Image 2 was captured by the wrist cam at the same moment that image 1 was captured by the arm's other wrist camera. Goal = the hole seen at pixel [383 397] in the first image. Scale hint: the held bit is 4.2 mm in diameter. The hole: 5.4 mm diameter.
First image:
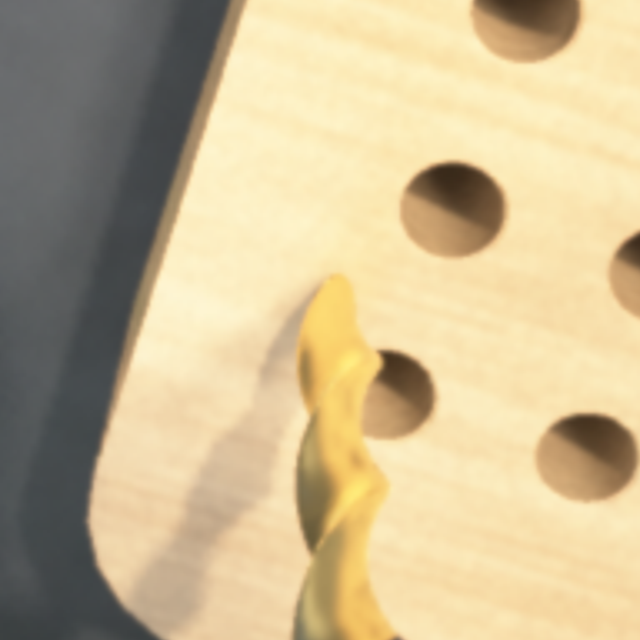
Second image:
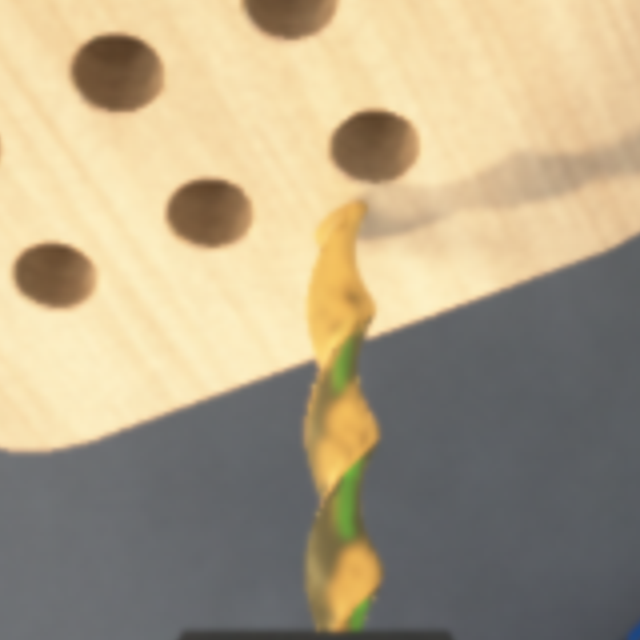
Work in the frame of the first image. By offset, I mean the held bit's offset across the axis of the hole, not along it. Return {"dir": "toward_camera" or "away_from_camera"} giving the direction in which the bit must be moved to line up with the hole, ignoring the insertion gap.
{"dir": "away_from_camera"}
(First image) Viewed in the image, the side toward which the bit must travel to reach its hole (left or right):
Right
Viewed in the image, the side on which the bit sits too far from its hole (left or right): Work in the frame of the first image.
Left
